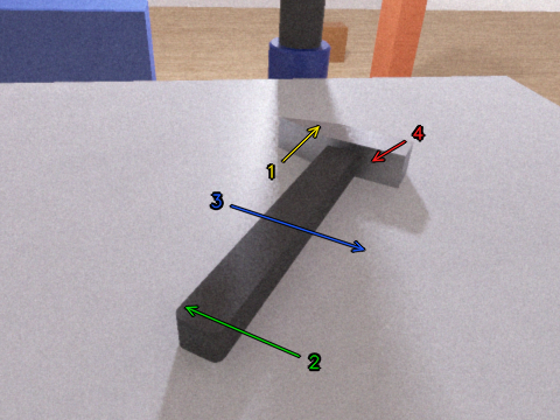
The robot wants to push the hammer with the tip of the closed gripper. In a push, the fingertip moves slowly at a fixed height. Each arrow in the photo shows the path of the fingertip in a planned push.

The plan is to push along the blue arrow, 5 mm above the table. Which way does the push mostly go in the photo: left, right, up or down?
right

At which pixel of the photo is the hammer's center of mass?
[346, 157]

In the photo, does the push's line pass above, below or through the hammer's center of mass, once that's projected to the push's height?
Below it

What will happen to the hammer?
It slides, and turns counterclockwise by about 35° (seen from above).
